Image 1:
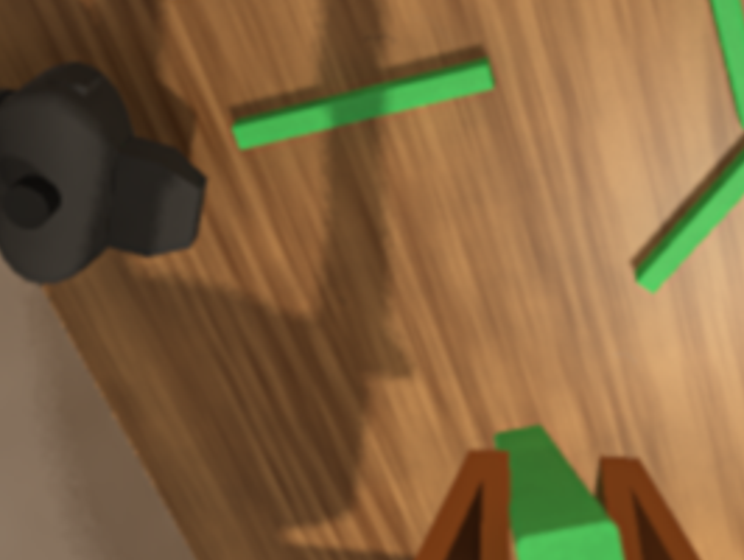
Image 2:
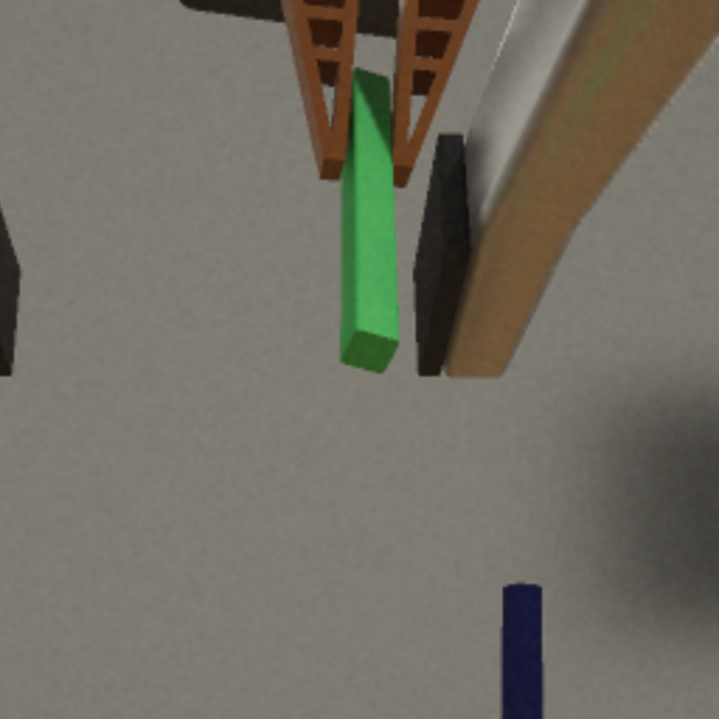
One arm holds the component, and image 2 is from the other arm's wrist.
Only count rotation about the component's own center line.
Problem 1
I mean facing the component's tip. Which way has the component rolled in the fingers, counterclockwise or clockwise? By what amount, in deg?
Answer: Clockwise, 14 degrees
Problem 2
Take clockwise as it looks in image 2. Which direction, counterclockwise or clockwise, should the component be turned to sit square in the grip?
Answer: Counterclockwise
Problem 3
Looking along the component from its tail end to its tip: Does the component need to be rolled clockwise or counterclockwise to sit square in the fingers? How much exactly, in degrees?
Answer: Clockwise, 14 degrees
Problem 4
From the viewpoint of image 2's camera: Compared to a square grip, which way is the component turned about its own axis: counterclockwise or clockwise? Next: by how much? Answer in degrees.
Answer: Clockwise, 14 degrees
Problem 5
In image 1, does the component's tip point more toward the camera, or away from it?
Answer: Away
